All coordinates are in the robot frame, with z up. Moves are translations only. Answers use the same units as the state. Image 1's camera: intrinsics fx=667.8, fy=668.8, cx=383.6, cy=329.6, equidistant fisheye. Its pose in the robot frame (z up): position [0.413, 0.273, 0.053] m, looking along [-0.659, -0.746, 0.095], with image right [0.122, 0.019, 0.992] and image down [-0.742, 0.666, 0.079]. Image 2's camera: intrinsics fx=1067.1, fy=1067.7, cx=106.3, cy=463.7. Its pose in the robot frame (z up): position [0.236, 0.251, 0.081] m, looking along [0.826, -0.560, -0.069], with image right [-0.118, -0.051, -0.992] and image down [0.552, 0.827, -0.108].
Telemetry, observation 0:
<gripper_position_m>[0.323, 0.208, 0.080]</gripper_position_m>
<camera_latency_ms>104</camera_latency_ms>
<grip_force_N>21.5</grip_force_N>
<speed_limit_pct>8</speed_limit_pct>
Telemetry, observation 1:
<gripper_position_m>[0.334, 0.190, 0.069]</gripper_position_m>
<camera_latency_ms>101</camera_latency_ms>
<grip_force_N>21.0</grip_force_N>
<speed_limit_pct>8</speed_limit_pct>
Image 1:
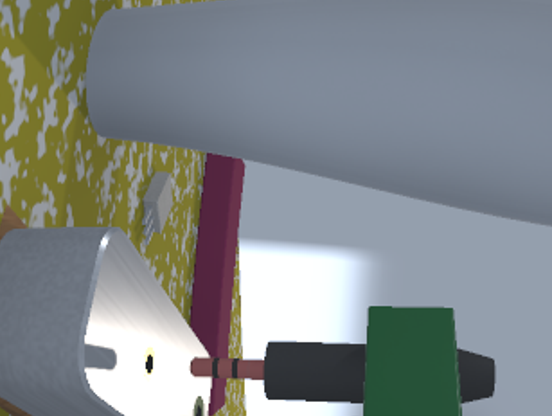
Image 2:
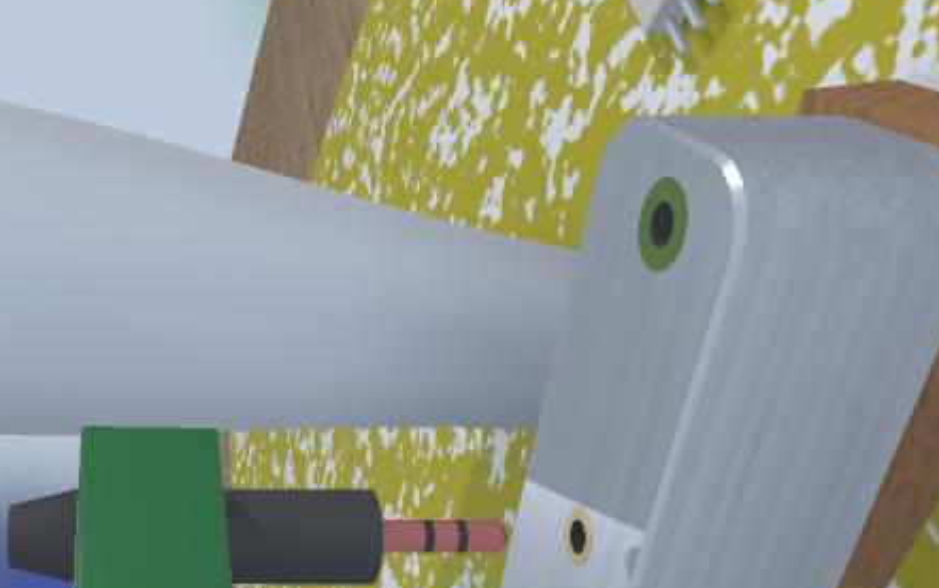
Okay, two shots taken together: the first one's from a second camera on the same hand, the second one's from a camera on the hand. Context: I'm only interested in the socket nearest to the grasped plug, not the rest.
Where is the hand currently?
[0.334, 0.190, 0.069]

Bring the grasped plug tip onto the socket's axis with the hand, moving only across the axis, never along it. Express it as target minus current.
[0.000, 0.000, 0.000]

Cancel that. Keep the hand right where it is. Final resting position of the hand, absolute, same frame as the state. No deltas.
[0.334, 0.190, 0.069]
